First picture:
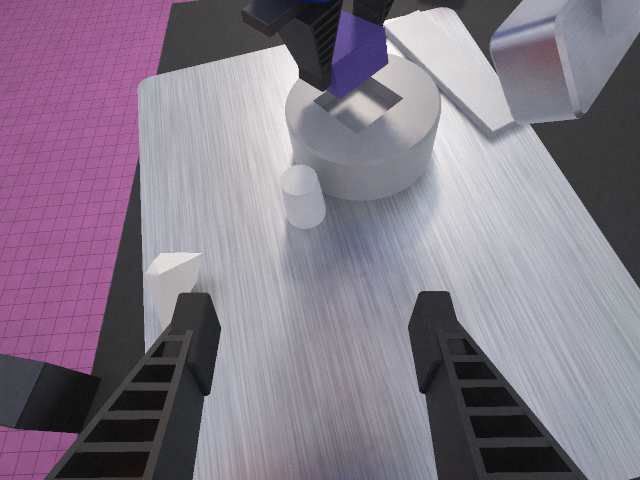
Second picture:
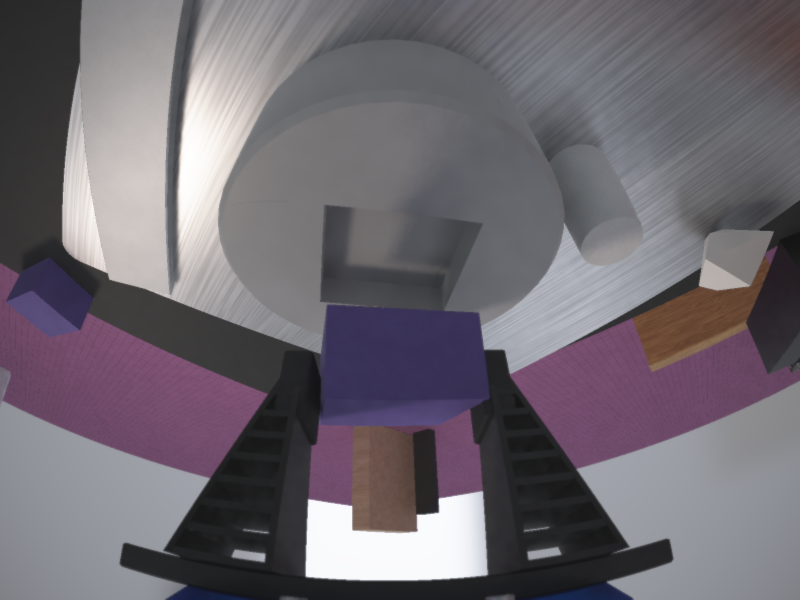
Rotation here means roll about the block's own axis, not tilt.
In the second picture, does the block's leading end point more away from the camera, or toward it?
Away
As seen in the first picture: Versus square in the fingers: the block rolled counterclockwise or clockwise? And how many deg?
12° clockwise
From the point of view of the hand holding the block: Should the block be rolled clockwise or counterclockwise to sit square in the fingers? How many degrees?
12° counterclockwise
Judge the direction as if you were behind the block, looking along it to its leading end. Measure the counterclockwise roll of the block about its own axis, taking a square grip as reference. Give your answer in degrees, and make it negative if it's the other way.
-12
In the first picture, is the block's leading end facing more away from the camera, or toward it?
Away
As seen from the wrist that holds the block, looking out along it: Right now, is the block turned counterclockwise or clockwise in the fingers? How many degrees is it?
12° clockwise
